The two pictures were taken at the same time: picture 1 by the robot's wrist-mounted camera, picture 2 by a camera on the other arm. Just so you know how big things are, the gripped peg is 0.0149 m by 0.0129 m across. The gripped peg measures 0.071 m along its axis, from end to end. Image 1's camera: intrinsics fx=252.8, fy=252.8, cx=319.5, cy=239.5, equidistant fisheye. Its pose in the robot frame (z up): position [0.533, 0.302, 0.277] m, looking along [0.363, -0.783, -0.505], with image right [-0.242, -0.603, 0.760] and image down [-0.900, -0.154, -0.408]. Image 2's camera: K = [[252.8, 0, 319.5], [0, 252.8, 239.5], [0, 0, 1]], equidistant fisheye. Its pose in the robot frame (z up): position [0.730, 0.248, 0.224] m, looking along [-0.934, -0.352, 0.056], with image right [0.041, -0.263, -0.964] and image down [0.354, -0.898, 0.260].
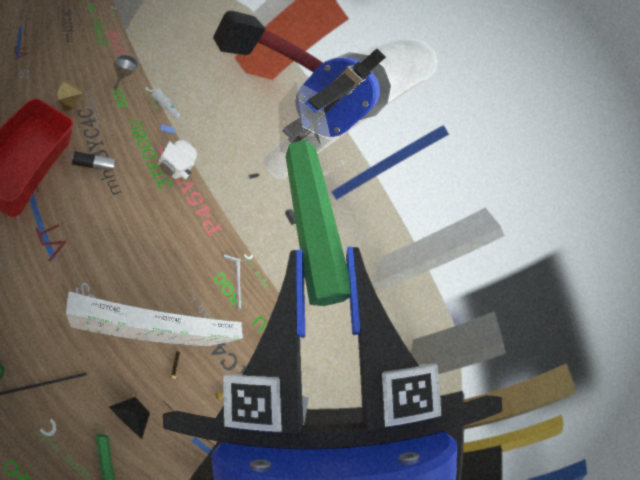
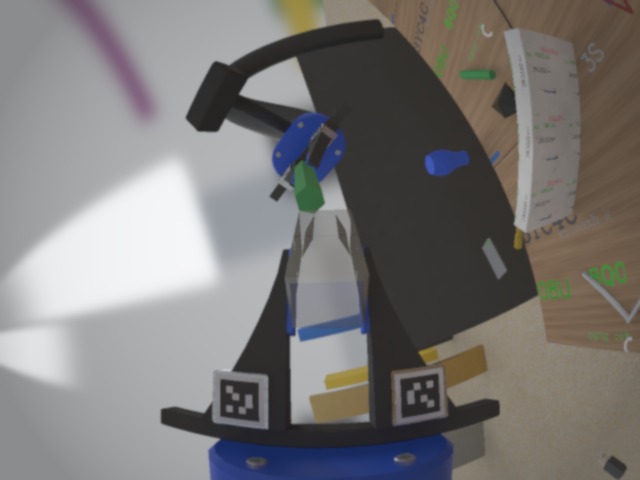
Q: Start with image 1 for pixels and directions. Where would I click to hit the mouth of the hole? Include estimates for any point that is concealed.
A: [305, 145]

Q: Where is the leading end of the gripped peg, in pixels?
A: [300, 151]

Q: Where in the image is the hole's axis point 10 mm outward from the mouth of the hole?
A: [306, 159]

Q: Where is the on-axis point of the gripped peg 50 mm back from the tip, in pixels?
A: [319, 244]

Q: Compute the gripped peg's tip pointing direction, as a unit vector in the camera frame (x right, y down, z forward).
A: [-0.18, -0.86, 0.47]

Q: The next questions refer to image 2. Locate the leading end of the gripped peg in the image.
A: [310, 200]

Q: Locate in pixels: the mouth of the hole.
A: [325, 230]

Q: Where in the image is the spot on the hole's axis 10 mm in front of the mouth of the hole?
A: [325, 221]

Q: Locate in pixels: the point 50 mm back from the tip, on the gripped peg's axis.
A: [305, 176]

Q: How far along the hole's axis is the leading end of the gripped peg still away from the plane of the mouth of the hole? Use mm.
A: 14.4 mm

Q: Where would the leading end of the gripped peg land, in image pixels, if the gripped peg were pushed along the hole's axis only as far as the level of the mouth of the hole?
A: [308, 211]

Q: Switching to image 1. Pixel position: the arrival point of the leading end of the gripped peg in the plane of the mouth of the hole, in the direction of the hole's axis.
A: [298, 131]

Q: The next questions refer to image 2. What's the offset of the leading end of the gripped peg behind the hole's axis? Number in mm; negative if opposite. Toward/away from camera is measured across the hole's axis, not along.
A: -8.5

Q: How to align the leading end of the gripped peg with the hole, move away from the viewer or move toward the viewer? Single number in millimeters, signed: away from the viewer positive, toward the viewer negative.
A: 8.5

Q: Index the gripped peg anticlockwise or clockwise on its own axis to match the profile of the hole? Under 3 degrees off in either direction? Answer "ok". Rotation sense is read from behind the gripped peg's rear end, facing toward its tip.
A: Clockwise

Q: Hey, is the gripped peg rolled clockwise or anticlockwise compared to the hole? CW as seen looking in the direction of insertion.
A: Anticlockwise

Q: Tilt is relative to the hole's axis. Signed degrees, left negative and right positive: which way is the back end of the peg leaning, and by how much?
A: -6°
